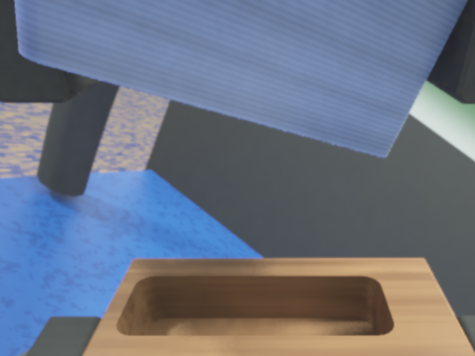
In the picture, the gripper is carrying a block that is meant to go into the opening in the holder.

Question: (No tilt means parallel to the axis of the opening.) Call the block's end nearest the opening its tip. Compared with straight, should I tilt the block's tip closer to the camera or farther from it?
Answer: Closer to the camera.
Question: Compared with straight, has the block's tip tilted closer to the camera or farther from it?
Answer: Farther from the camera.
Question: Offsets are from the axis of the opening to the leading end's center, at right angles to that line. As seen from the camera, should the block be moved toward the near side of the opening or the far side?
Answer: near
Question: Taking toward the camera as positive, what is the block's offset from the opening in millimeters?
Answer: -2 mm
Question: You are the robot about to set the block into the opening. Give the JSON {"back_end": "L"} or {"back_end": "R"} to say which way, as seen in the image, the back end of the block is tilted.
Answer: {"back_end": "R"}
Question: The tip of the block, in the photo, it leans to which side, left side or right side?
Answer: left
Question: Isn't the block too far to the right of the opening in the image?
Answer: No
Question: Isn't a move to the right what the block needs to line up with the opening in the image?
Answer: Yes
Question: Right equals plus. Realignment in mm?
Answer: 2 mm
